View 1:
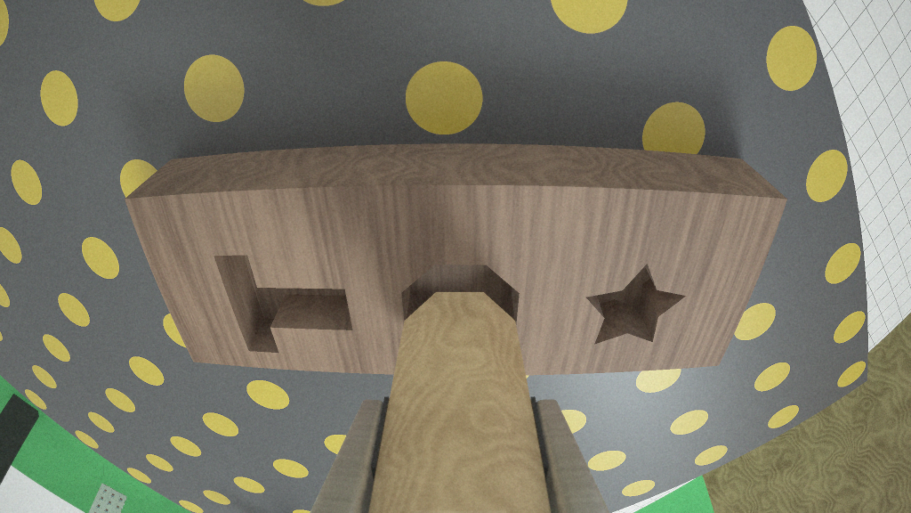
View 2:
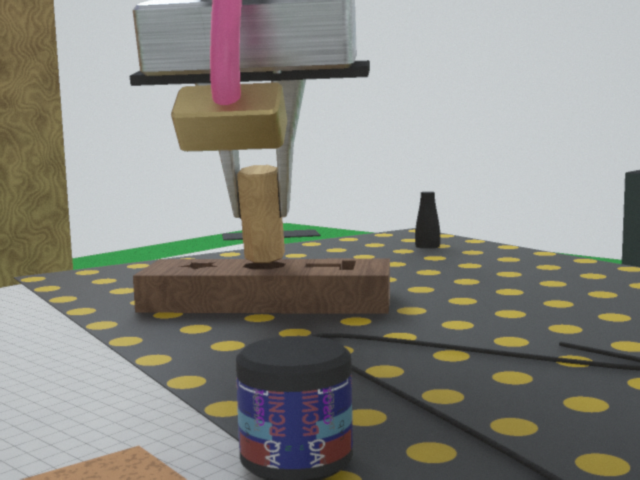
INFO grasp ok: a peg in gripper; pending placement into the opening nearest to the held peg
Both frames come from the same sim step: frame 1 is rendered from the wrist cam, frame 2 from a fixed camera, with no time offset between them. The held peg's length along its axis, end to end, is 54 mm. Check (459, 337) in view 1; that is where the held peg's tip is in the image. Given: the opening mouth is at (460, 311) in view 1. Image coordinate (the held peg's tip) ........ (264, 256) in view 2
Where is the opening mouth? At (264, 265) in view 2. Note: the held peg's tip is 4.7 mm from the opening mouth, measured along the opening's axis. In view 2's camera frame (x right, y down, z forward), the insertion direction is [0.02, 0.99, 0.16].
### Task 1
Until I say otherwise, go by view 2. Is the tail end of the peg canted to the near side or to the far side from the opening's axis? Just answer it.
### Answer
Near side

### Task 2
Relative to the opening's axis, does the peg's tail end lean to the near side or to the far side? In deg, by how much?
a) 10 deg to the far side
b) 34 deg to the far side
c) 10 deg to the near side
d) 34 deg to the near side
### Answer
c

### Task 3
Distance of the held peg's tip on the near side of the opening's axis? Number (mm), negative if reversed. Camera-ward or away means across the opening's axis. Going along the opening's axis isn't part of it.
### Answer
-3.0

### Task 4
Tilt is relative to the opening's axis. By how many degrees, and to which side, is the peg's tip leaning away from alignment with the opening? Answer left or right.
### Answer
2 degrees, right

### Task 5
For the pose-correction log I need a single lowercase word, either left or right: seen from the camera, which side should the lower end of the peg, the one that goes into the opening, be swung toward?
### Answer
left

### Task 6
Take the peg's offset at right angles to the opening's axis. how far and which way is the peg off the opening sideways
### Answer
0.6 mm right

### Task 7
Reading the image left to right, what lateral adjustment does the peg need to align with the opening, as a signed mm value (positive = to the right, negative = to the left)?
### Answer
-0.6 mm

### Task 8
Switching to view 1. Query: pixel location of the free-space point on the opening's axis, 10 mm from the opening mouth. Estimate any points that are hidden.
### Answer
(459, 344)

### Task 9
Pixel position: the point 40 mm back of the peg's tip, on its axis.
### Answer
(459, 485)

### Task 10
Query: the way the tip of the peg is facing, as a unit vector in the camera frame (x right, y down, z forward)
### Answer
[0.01, -0.41, 0.91]

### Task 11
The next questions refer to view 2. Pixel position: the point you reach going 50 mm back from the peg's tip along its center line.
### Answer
(258, 176)

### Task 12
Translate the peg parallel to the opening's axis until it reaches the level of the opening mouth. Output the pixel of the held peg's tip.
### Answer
(265, 264)

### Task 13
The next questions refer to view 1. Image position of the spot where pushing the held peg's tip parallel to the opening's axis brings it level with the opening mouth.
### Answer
(459, 322)

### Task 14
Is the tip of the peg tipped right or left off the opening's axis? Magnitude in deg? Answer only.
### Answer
0 deg

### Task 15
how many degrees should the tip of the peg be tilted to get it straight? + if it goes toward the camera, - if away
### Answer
+11°

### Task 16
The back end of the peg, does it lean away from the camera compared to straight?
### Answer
No
